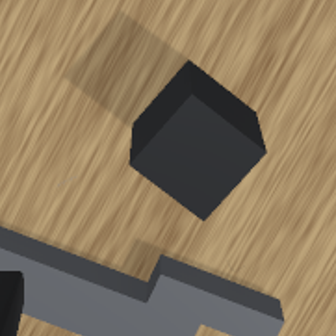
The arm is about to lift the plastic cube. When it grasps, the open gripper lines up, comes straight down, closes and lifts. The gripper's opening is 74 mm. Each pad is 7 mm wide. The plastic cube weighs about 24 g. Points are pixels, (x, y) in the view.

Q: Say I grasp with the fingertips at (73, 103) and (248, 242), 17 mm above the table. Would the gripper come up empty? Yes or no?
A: No
